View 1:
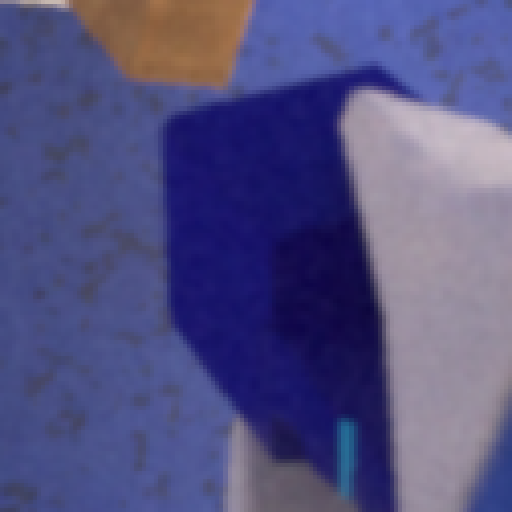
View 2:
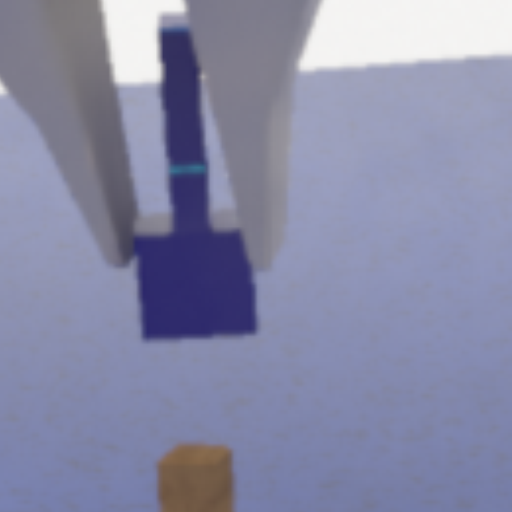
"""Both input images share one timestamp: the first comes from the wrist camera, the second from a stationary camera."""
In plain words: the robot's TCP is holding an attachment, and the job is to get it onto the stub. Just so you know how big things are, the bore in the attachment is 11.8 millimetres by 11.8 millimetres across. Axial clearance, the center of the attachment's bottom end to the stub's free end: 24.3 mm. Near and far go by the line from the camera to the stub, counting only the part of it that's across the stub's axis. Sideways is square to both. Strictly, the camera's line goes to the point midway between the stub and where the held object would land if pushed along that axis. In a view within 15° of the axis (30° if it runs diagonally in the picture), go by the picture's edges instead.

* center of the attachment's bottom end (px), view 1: (275, 195)
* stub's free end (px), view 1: (198, 38)
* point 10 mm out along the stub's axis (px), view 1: (241, 85)
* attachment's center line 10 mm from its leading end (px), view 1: (333, 256)
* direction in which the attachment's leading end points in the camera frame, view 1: [-0.36, -0.36, 0.86]
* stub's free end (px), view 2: (194, 450)
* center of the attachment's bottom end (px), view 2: (200, 326)
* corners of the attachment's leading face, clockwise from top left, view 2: (143, 318), (257, 311), (258, 335), (141, 342)
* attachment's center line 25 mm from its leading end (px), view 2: (189, 191)
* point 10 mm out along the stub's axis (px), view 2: (191, 398)
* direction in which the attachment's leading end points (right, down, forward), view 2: [0.04, 0.95, 0.30]
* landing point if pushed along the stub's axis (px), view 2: (207, 454)
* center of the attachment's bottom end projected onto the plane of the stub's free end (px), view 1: (165, 67)

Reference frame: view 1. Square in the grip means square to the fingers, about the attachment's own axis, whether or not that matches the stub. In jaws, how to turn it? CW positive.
+20°

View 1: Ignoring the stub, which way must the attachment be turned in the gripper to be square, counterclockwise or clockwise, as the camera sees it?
It must be turned clockwise in the gripper.

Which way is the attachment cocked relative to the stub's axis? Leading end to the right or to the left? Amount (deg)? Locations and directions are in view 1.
2° left

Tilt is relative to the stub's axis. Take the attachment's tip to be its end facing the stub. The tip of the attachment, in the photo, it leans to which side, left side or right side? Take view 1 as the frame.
left

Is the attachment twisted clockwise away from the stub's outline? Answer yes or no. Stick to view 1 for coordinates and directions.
No

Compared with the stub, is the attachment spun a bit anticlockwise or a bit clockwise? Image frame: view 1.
anticlockwise
